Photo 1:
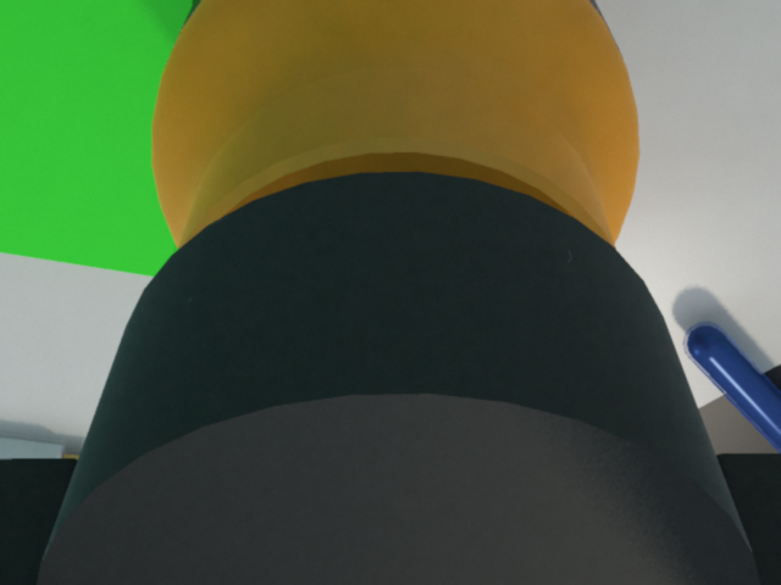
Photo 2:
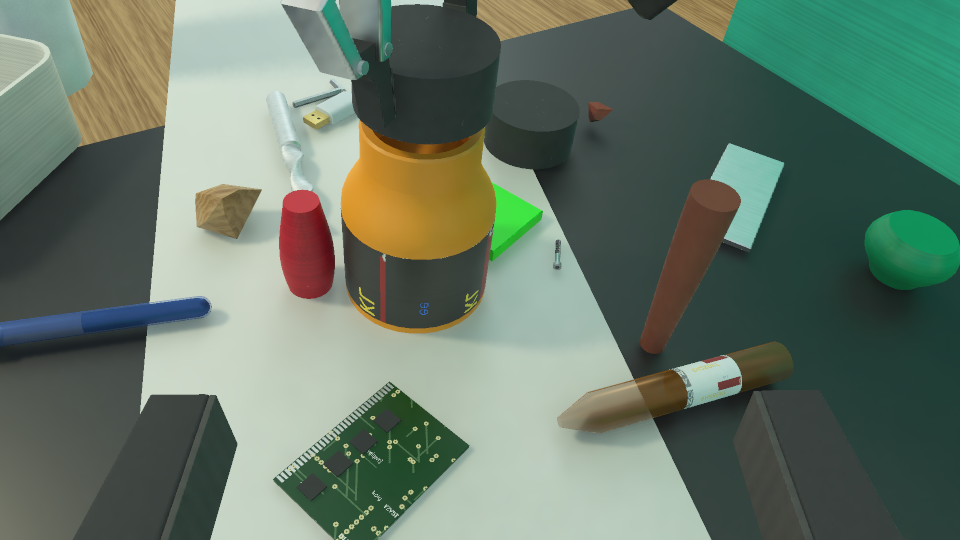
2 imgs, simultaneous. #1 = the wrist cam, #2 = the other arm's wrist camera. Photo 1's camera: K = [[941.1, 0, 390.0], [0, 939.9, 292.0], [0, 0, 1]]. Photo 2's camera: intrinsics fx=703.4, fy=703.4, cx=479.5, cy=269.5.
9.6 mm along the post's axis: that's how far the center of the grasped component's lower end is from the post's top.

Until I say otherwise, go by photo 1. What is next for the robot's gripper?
It's lined up and straight, so guide it straight on.
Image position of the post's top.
(397, 351)
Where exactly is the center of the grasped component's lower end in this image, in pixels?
(396, 409)
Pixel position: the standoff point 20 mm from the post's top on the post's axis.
(398, 484)
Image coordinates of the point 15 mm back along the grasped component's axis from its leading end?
(396, 521)
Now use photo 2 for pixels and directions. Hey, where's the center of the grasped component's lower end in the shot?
(423, 103)
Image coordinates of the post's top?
(422, 122)
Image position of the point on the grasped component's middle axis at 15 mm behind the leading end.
(424, 70)
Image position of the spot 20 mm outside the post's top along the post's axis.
(424, 81)
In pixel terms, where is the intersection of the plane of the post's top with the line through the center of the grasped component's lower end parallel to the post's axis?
(422, 122)
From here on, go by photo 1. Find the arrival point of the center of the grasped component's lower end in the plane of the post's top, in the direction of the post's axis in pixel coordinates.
(395, 351)
